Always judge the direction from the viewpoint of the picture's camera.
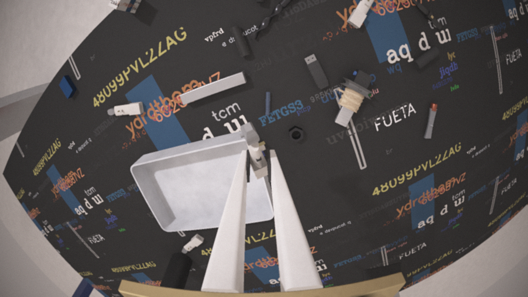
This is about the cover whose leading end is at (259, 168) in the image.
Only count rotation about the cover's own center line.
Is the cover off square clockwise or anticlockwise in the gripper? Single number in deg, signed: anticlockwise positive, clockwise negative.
23
